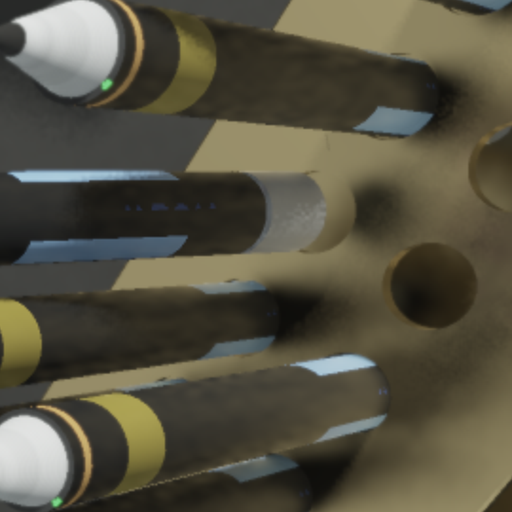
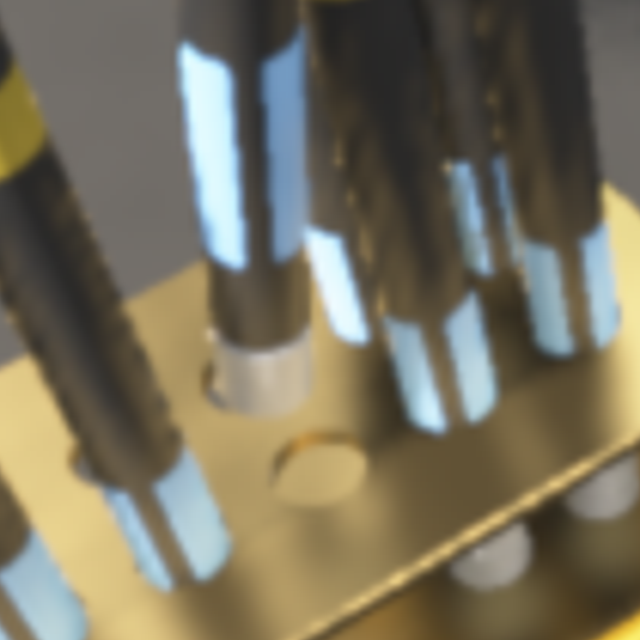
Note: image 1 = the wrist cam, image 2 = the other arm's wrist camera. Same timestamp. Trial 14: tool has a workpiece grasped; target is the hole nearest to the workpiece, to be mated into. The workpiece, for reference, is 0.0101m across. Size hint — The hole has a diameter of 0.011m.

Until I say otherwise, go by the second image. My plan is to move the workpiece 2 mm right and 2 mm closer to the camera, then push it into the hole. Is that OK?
Not yet. Tilt the workpiece's tail end 10 degrees left and 8 degrees farther from the camera, pivoting on its leading end. Then make that move, and slide it straight in.

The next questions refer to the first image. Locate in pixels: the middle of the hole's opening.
[312, 212]

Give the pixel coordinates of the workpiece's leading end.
[294, 211]

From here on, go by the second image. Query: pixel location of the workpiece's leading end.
[265, 385]

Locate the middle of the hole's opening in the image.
[317, 466]

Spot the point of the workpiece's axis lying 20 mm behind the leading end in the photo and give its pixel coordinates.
[256, 259]

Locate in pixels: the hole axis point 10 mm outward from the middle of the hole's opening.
[297, 408]

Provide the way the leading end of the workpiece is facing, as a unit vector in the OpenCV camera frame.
[-0.07, 0.53, 0.85]

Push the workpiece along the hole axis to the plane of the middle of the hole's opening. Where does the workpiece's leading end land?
[293, 460]

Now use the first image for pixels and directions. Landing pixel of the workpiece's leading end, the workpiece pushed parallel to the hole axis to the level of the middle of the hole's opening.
[336, 211]

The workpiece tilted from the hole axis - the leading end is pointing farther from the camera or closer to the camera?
Closer

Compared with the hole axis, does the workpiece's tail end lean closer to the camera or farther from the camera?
Farther
